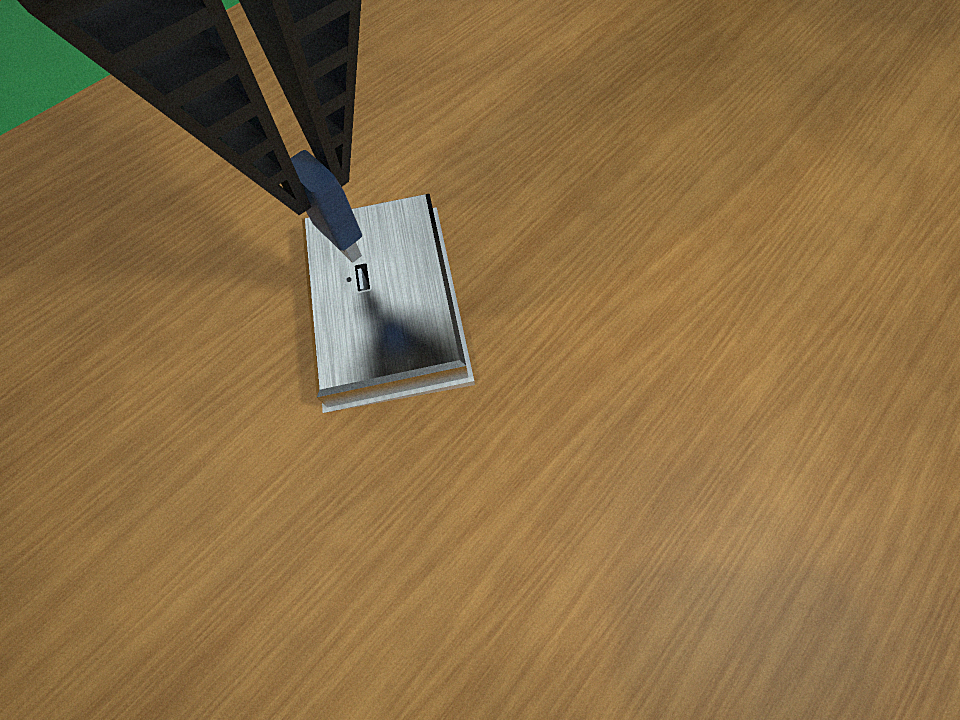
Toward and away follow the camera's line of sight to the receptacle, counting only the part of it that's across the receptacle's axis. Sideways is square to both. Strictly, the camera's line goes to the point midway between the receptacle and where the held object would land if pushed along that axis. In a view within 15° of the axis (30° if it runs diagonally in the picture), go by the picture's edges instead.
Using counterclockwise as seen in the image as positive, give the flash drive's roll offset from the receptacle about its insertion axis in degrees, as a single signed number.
32

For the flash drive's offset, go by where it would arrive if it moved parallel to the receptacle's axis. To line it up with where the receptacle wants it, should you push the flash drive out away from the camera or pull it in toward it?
Pull in

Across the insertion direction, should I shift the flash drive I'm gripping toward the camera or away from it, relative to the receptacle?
I should shift it toward the camera.
